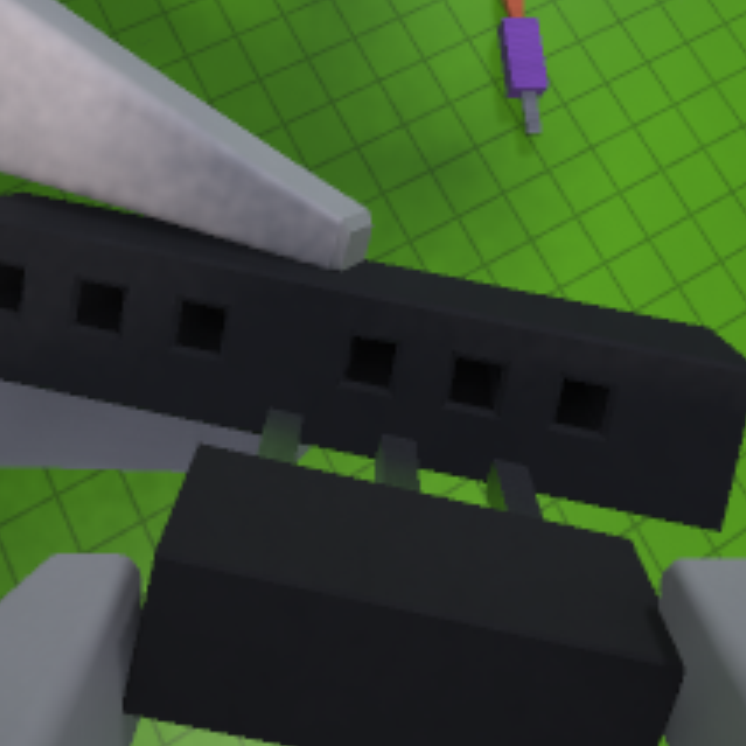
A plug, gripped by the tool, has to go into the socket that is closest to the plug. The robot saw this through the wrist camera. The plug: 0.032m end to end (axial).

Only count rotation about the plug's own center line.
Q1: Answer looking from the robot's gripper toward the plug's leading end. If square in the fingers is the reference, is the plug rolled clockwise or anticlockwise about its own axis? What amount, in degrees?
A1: clockwise, 13°

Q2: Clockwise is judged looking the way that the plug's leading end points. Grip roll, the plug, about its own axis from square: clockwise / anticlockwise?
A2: clockwise

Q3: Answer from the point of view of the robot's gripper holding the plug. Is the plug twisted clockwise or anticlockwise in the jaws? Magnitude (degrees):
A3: clockwise, 13°
